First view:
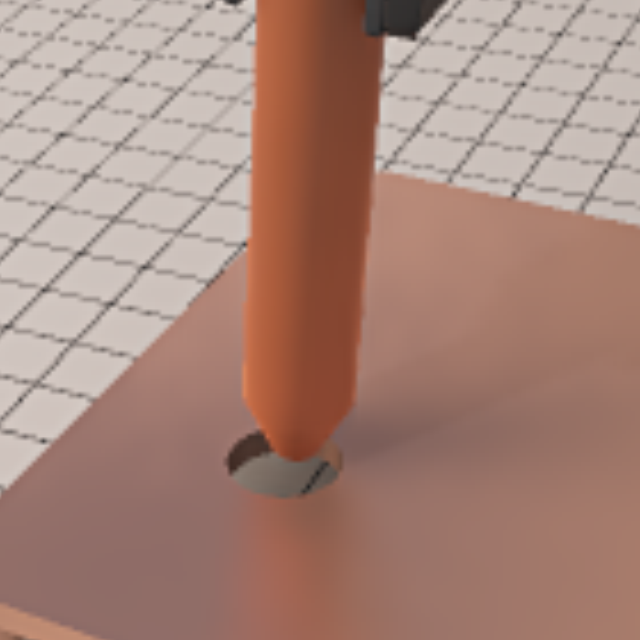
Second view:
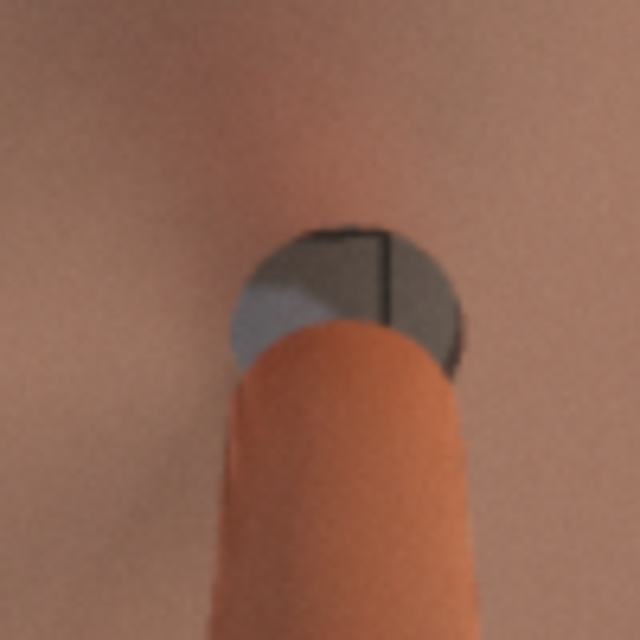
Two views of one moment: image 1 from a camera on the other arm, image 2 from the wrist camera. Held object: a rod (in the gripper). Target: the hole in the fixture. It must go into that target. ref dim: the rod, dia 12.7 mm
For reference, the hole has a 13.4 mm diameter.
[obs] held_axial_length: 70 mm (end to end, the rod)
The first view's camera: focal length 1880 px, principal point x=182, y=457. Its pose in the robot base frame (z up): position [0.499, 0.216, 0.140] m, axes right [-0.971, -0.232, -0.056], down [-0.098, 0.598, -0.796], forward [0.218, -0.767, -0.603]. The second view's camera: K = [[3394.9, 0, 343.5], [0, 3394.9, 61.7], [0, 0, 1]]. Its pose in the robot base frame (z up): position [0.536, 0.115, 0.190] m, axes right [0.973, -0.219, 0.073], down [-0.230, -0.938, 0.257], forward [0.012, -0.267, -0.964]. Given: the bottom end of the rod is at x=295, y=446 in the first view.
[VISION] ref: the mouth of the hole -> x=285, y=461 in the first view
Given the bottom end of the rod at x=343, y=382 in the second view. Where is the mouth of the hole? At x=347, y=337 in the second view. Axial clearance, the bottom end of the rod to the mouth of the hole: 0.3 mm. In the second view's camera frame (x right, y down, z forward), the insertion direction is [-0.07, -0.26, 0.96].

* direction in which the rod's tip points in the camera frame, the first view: [-0.01, 0.78, 0.63]
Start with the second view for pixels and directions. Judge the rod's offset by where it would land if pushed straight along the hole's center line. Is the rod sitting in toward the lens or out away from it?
out
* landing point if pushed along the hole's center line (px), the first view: x=295, y=448
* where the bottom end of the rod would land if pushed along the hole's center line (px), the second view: x=343, y=380
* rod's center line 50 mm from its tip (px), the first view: x=319, y=50
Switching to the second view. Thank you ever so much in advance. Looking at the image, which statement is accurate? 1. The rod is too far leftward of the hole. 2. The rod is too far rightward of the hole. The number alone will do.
1
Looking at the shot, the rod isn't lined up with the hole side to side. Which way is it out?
Left
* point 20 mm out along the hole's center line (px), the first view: x=280, y=313
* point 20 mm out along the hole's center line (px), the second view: x=376, y=469
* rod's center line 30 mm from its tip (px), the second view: x=343, y=598
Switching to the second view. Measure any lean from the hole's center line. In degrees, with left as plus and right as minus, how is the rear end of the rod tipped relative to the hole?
+4°
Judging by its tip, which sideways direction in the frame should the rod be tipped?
Left
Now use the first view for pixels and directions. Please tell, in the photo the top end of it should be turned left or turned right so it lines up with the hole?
left
